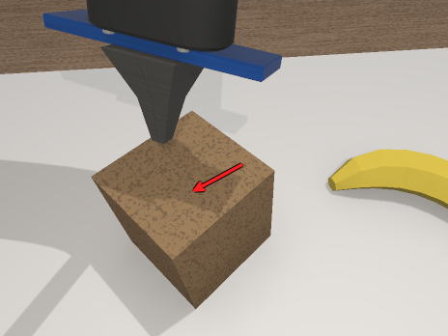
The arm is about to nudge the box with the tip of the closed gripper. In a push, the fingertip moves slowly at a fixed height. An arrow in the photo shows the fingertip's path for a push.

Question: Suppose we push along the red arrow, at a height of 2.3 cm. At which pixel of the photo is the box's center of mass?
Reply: [193, 210]

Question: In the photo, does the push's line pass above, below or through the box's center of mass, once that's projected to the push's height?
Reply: Above it

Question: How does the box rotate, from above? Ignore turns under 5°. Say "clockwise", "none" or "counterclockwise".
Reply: counterclockwise
